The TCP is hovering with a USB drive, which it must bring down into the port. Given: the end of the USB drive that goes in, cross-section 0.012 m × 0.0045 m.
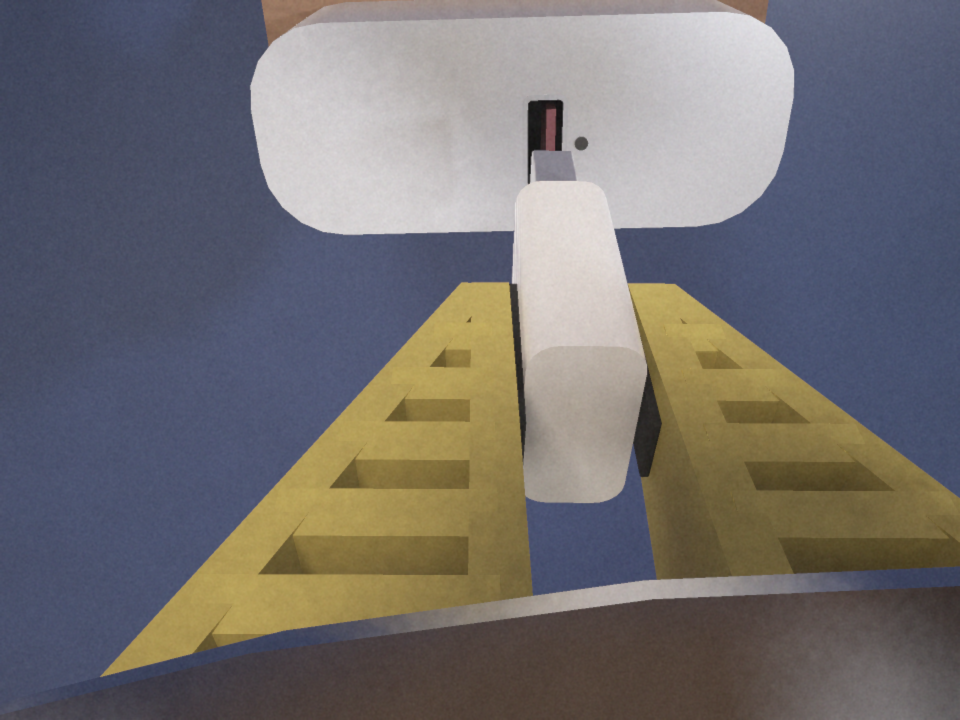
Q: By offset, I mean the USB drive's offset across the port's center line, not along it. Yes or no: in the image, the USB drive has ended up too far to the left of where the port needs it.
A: Yes
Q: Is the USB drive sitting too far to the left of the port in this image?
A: Yes
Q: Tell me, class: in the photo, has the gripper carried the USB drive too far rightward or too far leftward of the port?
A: It has carried it too far leftward.
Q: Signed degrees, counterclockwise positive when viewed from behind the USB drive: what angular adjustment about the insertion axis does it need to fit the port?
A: +2.1
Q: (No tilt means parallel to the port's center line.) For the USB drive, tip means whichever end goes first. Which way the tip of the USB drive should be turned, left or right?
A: It should be turned to the left.
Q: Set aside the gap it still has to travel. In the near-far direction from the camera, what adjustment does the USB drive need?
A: Move it farther from the camera.
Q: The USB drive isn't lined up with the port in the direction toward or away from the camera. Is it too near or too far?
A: Too near
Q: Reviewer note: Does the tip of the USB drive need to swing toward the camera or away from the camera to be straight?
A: The tip needs to swing 8.4° away from the camera.
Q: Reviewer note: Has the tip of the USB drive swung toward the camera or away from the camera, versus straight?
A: The tip has swung 8.4° toward the camera.
